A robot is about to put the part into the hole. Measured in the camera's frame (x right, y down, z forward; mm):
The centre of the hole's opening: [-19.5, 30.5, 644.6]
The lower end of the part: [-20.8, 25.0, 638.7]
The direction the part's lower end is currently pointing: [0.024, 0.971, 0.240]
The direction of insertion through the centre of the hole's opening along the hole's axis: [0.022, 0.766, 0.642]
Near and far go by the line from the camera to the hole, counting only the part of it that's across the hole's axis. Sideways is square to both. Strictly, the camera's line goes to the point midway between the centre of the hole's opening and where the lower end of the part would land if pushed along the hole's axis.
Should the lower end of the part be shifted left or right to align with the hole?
right
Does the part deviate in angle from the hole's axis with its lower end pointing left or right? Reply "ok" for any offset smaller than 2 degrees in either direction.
ok
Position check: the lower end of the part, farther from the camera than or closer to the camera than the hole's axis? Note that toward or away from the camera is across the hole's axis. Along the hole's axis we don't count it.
closer
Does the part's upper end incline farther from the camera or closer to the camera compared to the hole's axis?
farther
